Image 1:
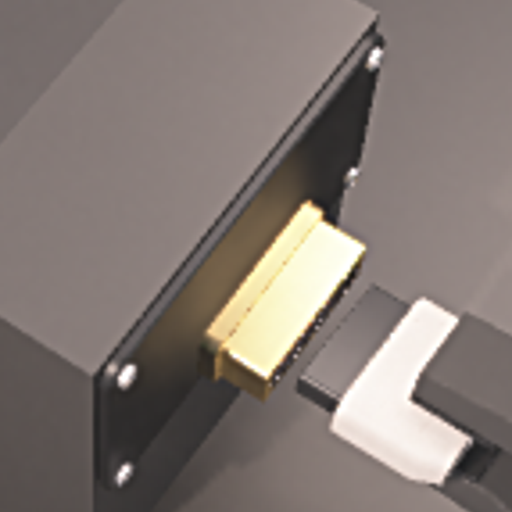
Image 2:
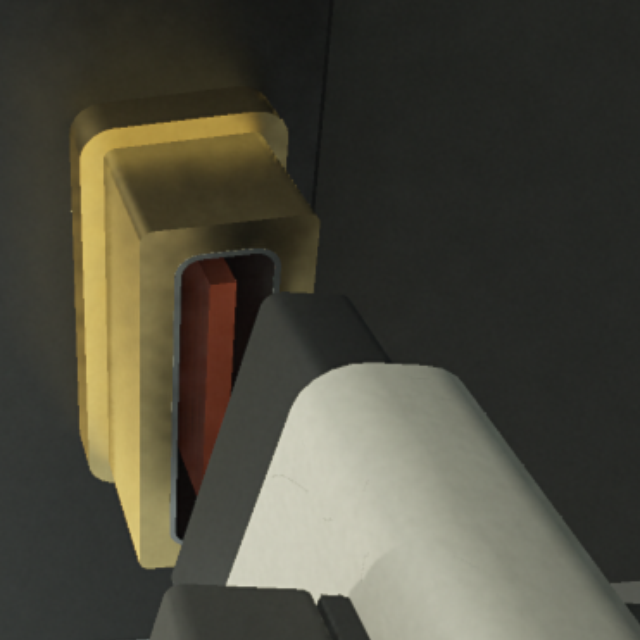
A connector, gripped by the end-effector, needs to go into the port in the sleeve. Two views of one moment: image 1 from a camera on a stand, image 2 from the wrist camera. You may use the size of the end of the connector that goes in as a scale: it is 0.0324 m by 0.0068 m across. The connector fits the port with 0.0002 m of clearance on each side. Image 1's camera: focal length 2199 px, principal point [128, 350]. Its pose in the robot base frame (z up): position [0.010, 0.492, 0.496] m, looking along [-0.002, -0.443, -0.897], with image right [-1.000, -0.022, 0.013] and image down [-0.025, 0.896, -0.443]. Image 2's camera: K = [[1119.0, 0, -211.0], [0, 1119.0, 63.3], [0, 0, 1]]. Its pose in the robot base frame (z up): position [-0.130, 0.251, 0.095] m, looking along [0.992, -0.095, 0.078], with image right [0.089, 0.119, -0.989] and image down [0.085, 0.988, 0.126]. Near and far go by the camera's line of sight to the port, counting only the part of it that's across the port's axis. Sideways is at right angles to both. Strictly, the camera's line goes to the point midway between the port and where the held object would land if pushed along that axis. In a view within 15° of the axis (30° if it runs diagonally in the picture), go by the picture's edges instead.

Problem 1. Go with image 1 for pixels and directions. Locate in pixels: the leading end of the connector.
[334, 336]
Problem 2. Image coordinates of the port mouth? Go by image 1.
[314, 324]
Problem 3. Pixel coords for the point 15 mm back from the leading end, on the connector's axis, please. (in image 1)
[393, 372]
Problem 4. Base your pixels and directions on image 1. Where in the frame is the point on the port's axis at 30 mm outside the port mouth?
[432, 396]
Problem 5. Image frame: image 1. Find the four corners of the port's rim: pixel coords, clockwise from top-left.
[356, 262], [353, 278], [271, 387], [274, 372]
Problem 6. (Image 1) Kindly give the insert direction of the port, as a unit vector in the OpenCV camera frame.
[-0.82, -0.52, 0.25]
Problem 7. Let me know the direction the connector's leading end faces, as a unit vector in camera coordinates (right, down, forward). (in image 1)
[-0.82, -0.51, 0.23]
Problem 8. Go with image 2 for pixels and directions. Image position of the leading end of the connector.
[253, 450]
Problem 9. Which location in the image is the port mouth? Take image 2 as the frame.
[220, 409]
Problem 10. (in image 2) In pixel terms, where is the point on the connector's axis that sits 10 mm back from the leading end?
[304, 557]
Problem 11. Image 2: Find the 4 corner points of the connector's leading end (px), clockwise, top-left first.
[264, 288], [355, 293], [244, 586], [167, 583]
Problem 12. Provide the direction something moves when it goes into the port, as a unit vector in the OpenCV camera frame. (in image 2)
[0.01, -0.48, 0.88]
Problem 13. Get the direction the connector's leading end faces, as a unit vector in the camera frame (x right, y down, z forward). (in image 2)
[0.00, -0.47, 0.88]
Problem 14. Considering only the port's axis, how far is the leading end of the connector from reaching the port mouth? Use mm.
4.9 mm
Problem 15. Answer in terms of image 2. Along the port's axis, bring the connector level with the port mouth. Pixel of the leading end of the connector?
[232, 404]
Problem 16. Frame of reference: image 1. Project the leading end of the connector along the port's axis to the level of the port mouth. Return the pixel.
[315, 325]
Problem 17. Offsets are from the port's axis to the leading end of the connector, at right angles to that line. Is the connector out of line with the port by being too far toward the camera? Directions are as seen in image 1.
No
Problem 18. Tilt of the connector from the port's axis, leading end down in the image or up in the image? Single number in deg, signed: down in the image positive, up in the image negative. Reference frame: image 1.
0.4
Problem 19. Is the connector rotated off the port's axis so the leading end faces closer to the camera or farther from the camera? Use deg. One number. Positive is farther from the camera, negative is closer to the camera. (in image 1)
-0.6
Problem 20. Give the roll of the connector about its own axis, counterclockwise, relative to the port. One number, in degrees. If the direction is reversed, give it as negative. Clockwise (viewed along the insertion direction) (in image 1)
-12.0
